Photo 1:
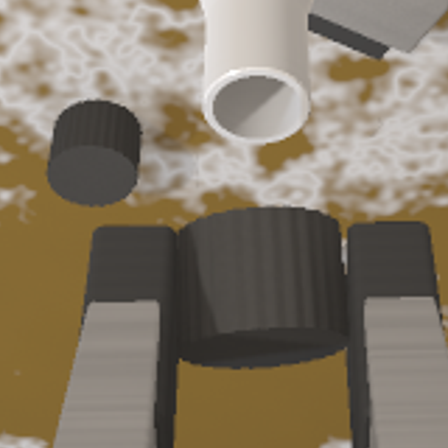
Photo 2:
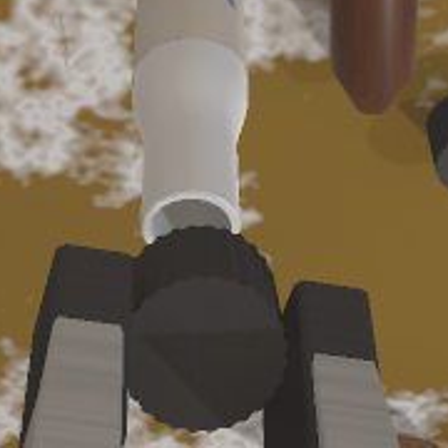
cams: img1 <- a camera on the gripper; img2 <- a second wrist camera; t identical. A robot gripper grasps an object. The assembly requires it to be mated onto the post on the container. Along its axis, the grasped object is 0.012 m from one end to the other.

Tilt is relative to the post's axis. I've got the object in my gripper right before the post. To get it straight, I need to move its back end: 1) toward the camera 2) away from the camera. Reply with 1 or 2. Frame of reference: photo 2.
2

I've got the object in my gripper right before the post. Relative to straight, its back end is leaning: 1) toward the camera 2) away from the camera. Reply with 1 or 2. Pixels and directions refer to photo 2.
1

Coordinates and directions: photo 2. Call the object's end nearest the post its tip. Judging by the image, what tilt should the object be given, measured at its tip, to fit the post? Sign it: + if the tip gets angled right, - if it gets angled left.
2°

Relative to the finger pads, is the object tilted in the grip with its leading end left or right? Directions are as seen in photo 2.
right

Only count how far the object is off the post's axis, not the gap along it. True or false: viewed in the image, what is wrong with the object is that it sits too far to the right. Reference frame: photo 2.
True

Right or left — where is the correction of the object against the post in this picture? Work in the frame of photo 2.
Left

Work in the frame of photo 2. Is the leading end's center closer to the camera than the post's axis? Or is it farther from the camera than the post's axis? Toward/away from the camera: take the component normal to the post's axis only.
closer
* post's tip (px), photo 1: (257, 107)
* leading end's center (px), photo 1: (257, 232)
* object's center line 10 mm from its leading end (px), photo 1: (263, 329)
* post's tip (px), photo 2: (190, 228)
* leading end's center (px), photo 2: (198, 297)
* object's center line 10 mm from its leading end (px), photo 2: (202, 345)
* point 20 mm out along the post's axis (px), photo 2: (190, 365)
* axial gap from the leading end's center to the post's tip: 14.1 mm
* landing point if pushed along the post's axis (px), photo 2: (198, 204)
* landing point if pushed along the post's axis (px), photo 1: (257, 133)

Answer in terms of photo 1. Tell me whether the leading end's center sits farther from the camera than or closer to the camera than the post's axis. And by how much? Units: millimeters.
farther, 4.2 mm
